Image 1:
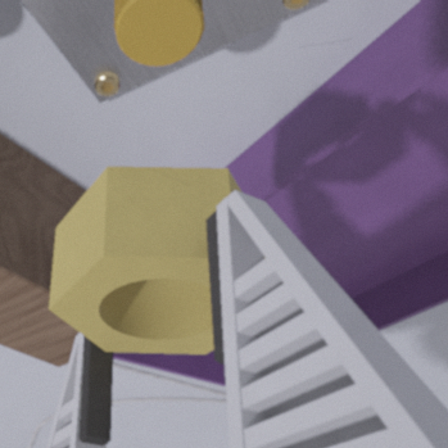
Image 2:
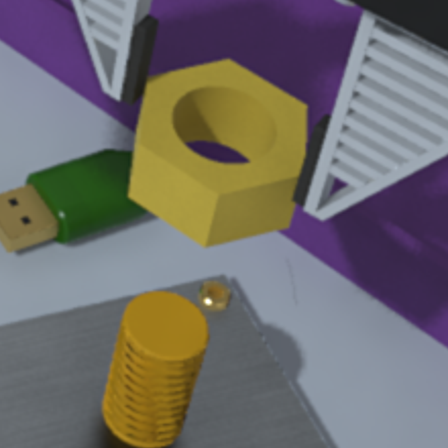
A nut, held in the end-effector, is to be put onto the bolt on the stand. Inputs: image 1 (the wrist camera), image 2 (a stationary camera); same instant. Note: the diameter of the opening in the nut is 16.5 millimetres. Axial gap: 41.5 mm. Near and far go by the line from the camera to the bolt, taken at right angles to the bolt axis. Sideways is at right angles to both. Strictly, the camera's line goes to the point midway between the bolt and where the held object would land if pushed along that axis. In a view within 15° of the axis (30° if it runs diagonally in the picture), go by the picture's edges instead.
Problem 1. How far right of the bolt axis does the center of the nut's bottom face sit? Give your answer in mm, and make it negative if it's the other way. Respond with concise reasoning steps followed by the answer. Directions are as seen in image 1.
Leading end at (160, 227), bolt at (159, 31)
Gap along the axis ≈ 41.5 mm
Pushed straight on, it lands at (149, 34)
Its miss has a component of 9.7 px left
Scale that way ≈ 5.75 px/mm
Offset = 9.7 / 5.75 = 1.7 mm
Answer: -1.7

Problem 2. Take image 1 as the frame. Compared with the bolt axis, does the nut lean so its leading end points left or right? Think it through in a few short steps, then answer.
Leading end at (160, 227)
10 mm back along its center line: (161, 288)
If it were straight, that would be at (163, 288)
The difference has a component of 2.3 px left
At about 7.51 px/mm, that's 2.3 / 7.51 = 0.3 mm
Its tail end leans asin(0.3 / 10) = 2° that way, so its leading end points right
Answer: right

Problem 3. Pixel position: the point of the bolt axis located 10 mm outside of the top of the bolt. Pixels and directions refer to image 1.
(162, 71)

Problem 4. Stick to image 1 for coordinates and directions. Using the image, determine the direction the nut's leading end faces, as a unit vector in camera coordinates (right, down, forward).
[0.03, -0.87, 0.50]

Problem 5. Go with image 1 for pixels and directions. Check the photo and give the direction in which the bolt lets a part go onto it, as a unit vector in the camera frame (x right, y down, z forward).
[0.00, -0.88, 0.48]

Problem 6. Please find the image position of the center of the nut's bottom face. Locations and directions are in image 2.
(210, 178)

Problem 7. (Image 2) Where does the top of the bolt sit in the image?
(166, 323)

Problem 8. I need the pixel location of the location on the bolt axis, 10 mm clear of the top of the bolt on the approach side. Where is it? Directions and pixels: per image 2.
(175, 289)

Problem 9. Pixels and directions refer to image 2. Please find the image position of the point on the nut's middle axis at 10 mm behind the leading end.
(220, 139)

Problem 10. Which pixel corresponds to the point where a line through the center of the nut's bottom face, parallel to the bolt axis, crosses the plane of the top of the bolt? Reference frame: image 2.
(169, 331)

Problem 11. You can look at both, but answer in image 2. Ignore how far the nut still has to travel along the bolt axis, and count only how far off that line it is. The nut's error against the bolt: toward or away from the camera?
Toward
